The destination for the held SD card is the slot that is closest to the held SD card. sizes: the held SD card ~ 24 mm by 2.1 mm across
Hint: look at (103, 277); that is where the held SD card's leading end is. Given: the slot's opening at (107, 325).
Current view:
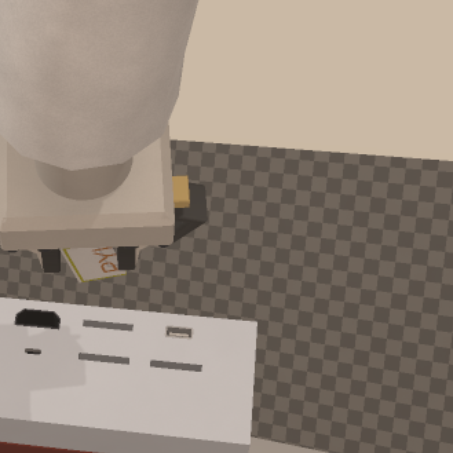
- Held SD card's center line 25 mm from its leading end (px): (88, 250)
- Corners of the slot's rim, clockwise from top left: (83, 319), (133, 324), (132, 331), (82, 326)
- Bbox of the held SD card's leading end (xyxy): [79, 271, 127, 283]
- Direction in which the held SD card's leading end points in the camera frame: [0.35, 0.51, 0.78]
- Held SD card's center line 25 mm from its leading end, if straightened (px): (102, 250)
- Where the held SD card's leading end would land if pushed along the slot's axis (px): (103, 317)
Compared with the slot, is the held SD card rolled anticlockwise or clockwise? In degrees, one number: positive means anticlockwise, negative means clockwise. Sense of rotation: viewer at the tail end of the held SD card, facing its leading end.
8
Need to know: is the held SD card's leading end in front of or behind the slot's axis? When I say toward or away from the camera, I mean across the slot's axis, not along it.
Behind
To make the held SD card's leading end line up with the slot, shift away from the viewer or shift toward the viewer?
Toward
